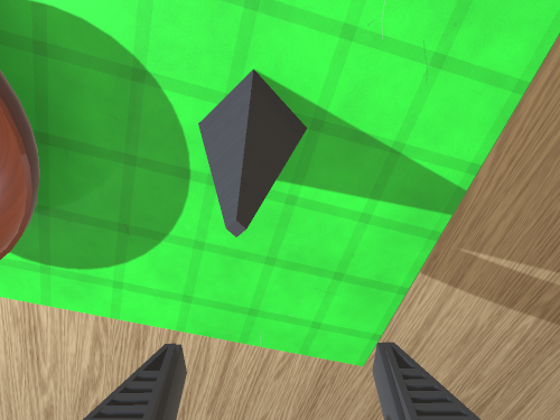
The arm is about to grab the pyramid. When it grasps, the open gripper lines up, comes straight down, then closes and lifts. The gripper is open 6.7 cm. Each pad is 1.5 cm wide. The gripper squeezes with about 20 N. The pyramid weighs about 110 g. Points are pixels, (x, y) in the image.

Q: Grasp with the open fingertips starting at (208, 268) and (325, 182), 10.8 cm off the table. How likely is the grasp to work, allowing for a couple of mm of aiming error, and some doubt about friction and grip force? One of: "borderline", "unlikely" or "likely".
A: borderline
